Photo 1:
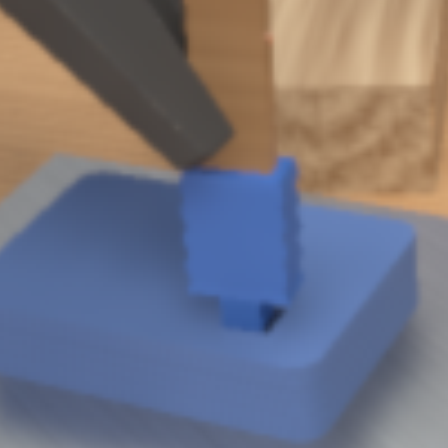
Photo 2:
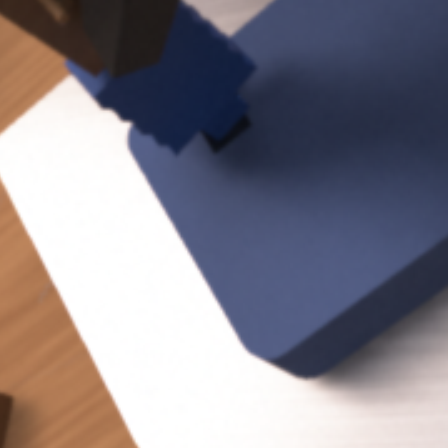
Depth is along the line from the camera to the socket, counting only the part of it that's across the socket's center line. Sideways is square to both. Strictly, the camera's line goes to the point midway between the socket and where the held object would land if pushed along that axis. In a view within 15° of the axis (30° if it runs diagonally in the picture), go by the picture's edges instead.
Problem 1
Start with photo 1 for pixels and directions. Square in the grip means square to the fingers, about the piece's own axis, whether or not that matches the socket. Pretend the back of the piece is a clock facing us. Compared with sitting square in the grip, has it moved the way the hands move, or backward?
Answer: It has moved backward, 9°.
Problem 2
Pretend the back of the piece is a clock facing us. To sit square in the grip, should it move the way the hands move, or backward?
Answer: It should move the way the hands move, 9°.
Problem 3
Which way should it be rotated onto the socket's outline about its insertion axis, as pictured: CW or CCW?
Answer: CW
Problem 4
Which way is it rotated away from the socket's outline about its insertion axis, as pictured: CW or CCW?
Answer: CCW
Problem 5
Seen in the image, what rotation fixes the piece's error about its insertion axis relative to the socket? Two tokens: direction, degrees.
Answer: clockwise 9
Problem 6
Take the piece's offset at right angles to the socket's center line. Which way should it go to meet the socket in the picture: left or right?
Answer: Right
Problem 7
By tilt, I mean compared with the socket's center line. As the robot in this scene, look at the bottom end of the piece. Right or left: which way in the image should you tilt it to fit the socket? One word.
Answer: right
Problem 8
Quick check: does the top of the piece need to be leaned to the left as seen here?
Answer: Yes.
